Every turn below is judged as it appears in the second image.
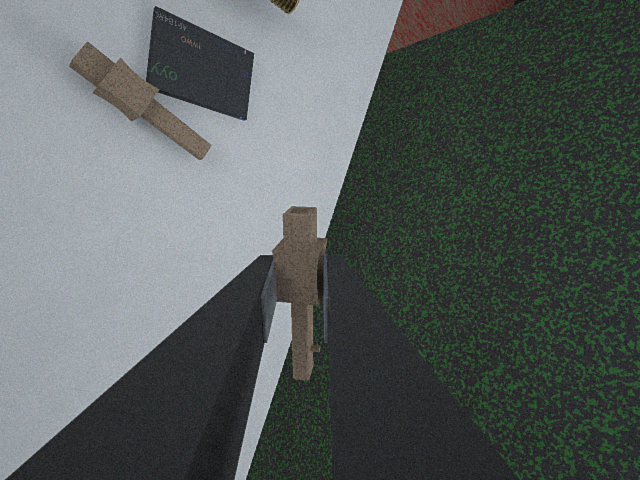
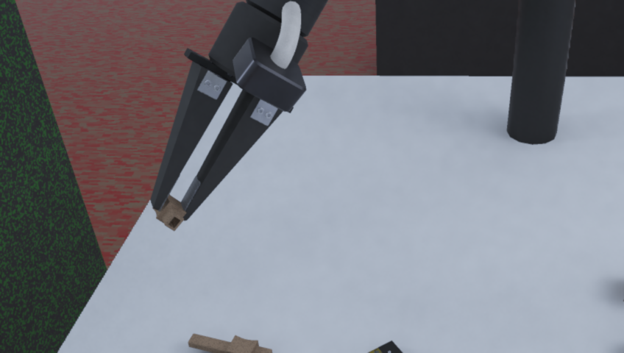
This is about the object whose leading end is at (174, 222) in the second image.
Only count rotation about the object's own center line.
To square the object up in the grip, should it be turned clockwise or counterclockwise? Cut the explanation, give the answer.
counterclockwise
